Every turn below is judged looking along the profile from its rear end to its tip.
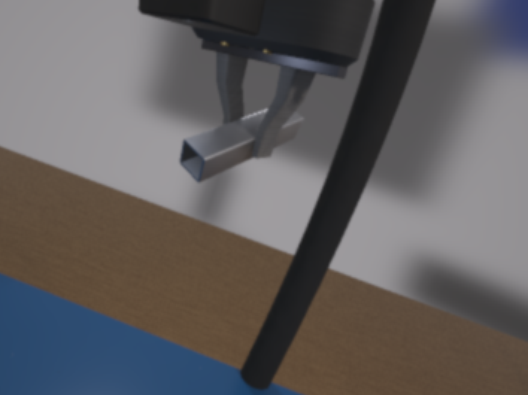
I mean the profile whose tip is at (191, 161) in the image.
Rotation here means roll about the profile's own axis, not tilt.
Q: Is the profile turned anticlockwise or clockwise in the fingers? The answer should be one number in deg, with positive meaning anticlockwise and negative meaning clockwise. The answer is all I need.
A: +20.9
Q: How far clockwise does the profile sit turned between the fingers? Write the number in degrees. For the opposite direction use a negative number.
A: -20.9
